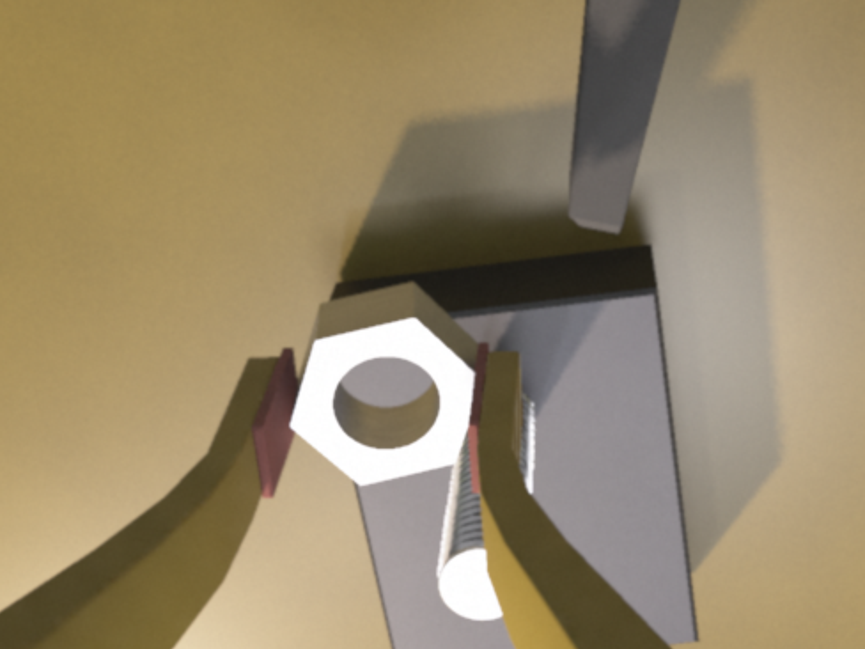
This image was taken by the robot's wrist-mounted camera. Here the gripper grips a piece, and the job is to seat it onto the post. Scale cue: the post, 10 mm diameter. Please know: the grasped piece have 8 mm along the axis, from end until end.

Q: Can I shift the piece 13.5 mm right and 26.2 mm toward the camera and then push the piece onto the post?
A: No. That move goes the wrong way. Tilt the piece's tail end 7 degrees left, pivoting on its leading end. Shift the piece 13.5 mm right and 26.2 mm away from the camera. Then slide it straight on.
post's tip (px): x=481, y=585
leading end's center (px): x=387, y=361
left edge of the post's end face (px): x=438, y=578
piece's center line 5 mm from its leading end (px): x=386, y=385
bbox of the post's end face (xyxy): [438, 548, 525, 620]
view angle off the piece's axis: 28 degrees
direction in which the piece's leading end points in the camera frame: [-0.13, -0.41, 0.90]
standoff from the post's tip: 1.4 mm
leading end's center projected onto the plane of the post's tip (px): x=388, y=355
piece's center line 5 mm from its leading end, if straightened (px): x=380, y=385
